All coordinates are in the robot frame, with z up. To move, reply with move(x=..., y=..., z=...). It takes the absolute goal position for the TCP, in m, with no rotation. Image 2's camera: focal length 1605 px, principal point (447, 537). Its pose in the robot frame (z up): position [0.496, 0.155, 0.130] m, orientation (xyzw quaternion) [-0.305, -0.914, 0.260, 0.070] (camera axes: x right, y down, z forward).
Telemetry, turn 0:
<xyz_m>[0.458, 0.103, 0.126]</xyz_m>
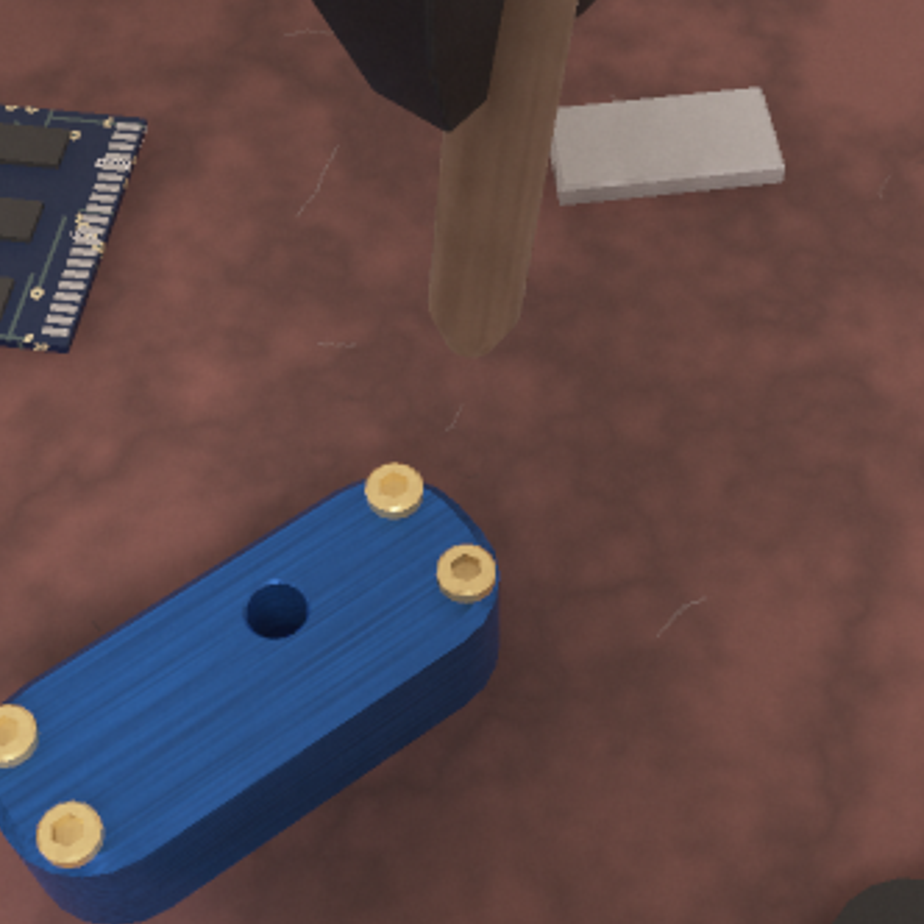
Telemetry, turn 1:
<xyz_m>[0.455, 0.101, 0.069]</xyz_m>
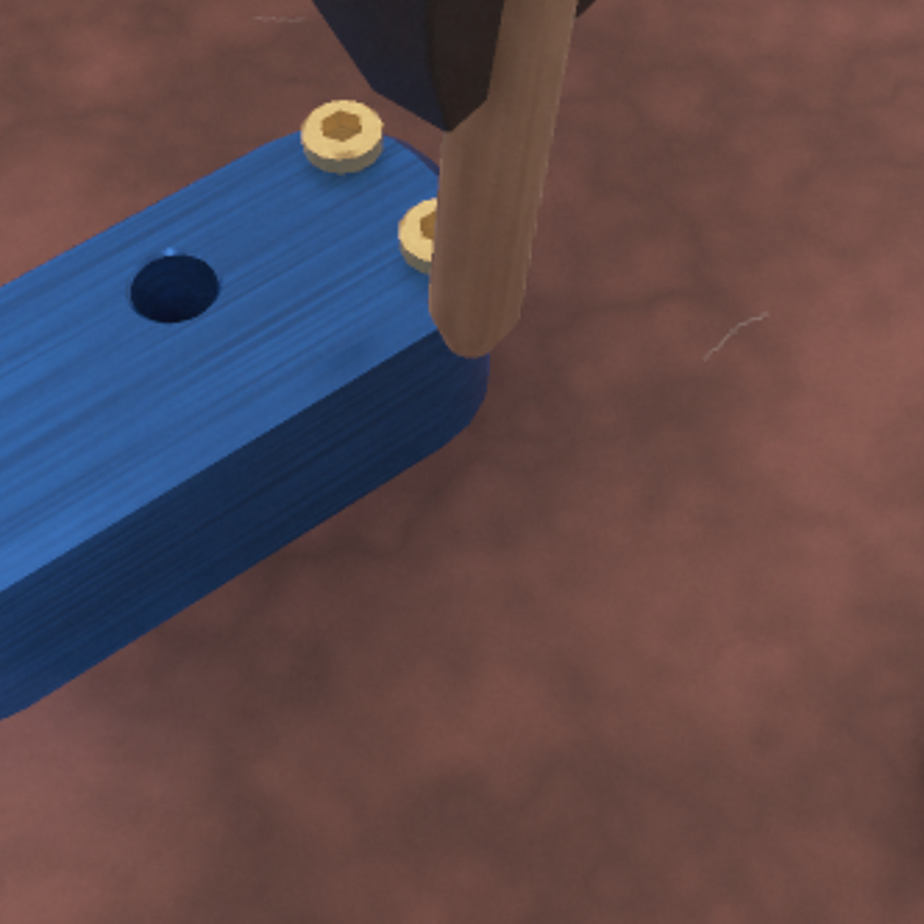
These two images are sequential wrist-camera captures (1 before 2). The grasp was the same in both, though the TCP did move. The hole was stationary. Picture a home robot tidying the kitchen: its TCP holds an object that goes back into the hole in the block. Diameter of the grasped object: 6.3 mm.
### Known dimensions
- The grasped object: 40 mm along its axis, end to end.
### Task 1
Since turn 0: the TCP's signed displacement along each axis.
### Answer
[-0.003, -0.002, -0.057]
